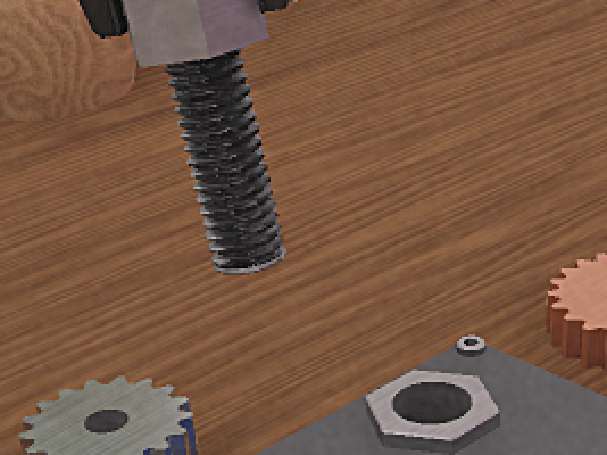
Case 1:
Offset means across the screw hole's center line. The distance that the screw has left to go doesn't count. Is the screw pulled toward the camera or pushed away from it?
pushed
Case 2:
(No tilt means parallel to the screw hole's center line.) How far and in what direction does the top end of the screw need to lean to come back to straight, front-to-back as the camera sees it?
7.4° toward the camera
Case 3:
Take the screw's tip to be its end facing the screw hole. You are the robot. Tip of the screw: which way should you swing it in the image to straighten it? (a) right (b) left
b
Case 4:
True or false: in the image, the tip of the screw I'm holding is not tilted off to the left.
True
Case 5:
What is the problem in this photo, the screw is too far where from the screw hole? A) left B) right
A
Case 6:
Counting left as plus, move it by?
-36.3 mm
